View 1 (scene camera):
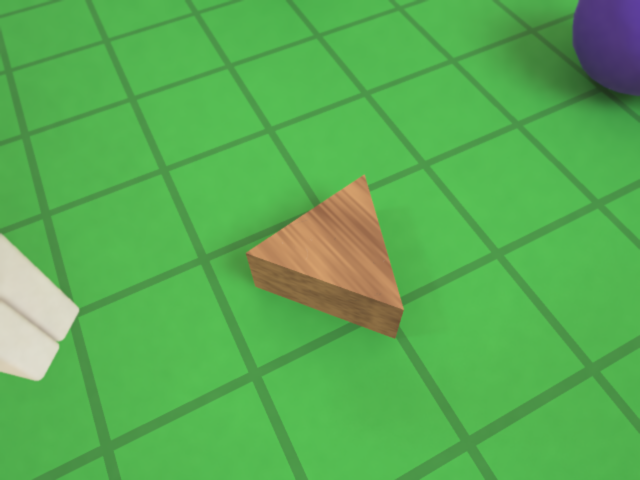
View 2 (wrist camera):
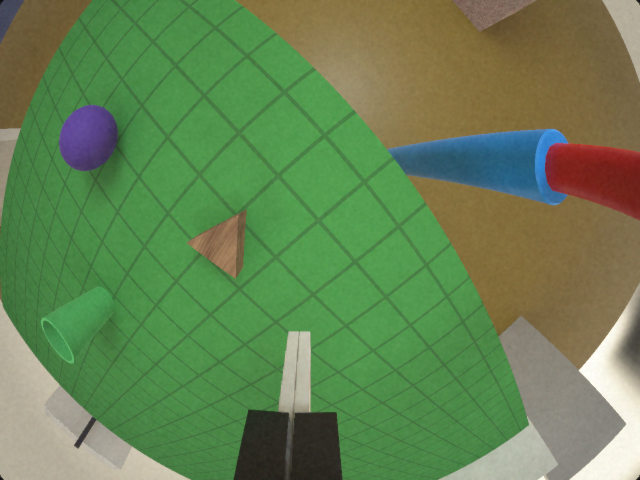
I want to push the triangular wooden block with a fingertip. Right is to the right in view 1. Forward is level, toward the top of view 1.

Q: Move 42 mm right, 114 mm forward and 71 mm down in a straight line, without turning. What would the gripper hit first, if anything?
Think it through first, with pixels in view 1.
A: Path of the gripper's tip: (6, 330) to (294, 133)
Height above the table: 91 mm to 19 mm
Nothing is in the way.
Answer: Nothing
